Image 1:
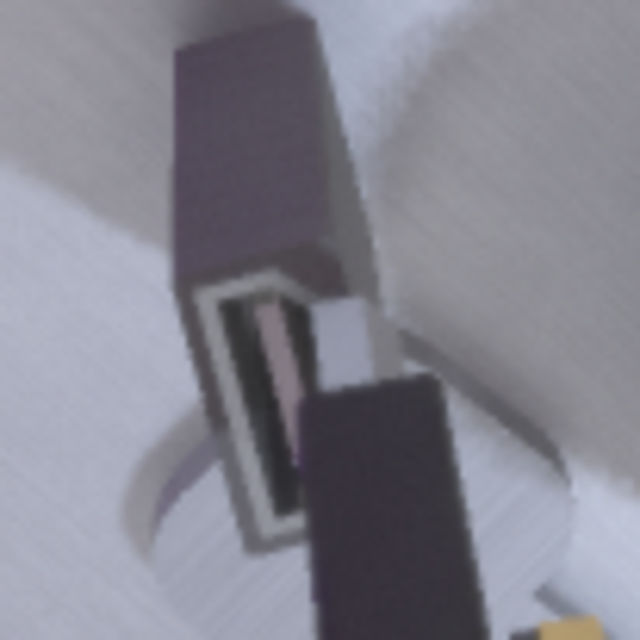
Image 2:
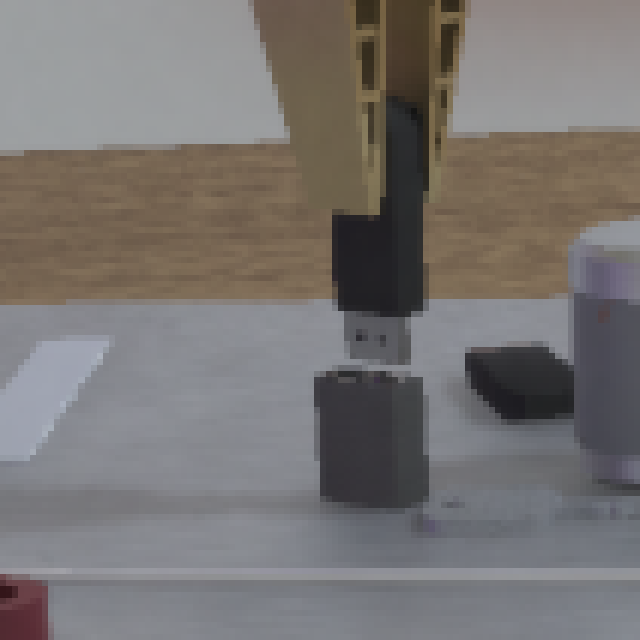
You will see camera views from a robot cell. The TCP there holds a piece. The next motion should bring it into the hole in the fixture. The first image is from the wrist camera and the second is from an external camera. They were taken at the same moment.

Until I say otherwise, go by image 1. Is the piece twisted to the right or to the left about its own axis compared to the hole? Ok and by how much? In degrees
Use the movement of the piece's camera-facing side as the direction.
8° right

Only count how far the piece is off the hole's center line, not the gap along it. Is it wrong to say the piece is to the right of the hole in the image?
No

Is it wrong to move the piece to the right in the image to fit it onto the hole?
Yes

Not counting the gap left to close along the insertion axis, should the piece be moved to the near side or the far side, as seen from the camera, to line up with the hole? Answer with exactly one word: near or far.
far

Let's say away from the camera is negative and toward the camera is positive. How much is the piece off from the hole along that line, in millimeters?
+0.6 mm
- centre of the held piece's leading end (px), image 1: (362, 407)
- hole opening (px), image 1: (289, 399)
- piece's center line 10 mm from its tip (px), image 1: (381, 534)
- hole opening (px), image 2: (368, 376)
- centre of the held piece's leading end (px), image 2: (381, 359)
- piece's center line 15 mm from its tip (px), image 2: (378, 277)
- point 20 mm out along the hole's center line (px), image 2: (362, 267)
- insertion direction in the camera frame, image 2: [0.05, 0.96, 0.28]
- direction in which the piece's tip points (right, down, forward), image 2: [0.03, 0.97, 0.24]
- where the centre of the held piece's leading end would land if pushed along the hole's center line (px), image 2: (382, 372)
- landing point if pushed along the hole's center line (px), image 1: (360, 379)
